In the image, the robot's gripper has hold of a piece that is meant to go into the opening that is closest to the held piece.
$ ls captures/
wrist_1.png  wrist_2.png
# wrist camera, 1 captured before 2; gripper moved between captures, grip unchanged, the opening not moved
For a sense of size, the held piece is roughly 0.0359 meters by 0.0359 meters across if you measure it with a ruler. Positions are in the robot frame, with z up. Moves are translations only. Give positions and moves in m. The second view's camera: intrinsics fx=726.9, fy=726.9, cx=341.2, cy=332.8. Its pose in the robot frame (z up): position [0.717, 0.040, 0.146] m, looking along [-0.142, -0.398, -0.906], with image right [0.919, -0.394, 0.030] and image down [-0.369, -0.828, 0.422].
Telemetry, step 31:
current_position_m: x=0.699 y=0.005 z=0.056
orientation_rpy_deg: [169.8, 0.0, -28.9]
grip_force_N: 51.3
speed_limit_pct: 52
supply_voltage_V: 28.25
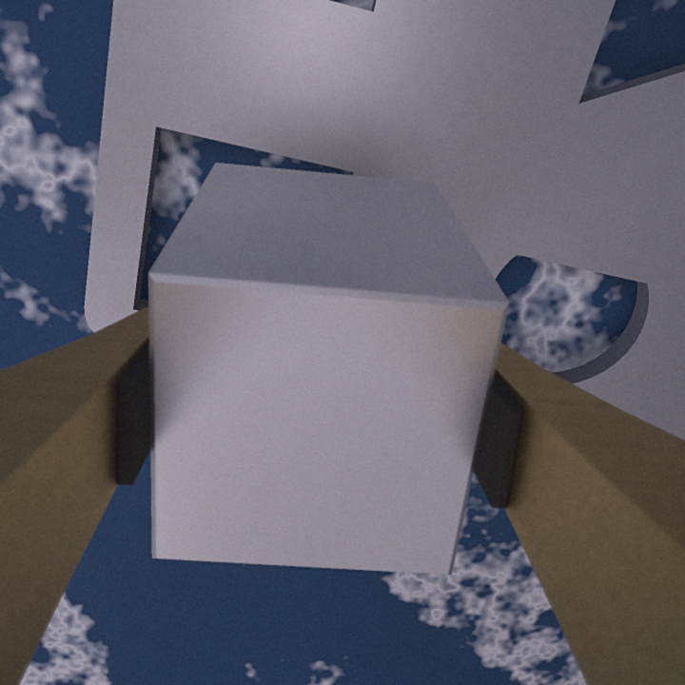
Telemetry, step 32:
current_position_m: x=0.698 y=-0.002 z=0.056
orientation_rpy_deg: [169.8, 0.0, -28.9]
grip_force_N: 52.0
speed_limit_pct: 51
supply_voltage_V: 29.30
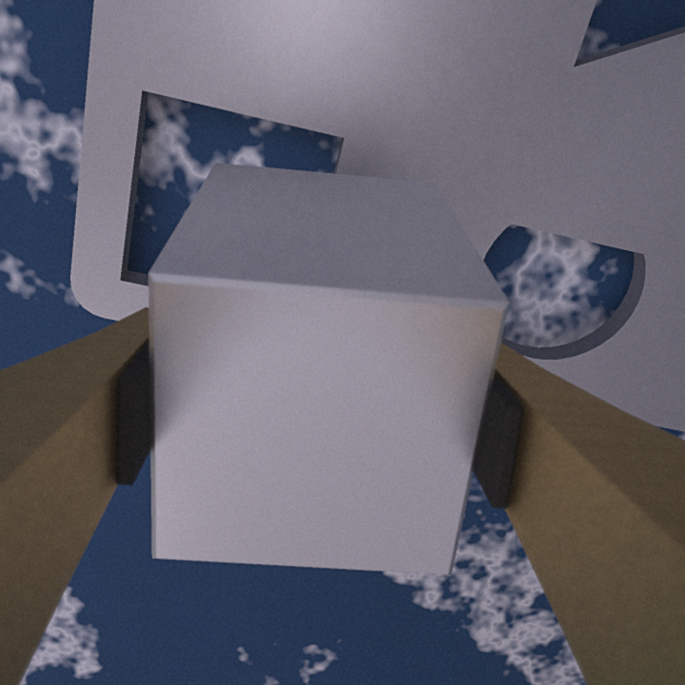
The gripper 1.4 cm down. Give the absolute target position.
x=0.698 y=-0.002 z=0.042
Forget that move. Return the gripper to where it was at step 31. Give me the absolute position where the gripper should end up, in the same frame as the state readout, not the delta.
x=0.699 y=0.005 z=0.056
